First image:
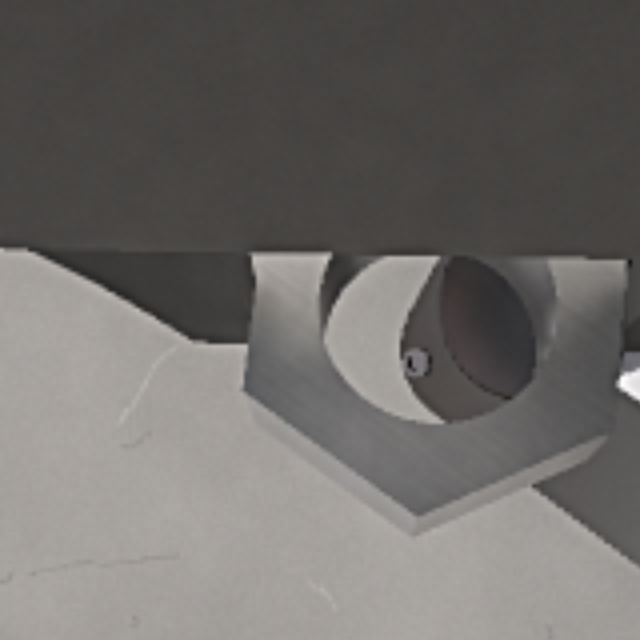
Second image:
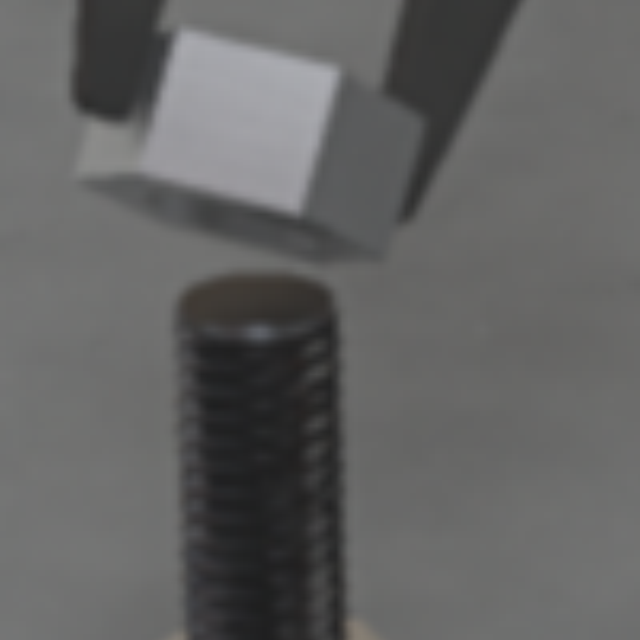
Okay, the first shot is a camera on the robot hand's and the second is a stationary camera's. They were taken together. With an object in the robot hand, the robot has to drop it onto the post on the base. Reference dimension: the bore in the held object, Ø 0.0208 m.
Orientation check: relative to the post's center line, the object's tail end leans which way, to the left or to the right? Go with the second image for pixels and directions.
right
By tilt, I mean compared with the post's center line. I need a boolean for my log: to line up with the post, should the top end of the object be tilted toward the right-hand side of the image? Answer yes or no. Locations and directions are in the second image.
no
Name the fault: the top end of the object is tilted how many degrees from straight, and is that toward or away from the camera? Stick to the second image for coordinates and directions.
31 degrees away from the camera
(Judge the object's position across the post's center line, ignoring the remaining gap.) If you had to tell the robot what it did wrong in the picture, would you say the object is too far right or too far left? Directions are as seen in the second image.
I'd say it's too far left.
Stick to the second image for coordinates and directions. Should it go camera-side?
No.
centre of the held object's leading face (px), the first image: (429, 349)
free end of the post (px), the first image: (518, 310)
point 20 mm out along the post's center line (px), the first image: (431, 328)
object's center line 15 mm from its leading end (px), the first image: (436, 311)
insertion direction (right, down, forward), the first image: [0.51, -0.09, 0.85]
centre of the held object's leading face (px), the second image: (228, 221)
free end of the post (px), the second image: (256, 300)
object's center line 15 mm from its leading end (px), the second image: (264, 96)
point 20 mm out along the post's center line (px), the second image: (251, 138)
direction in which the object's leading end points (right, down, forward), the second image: [-0.27, 0.95, -0.13]
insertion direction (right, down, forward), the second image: [0.05, 0.93, 0.37]
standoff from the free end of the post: 11.7 mm
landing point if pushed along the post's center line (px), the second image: (231, 316)
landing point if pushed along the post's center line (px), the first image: (480, 337)
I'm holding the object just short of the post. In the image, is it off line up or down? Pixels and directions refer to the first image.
down
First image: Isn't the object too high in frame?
No
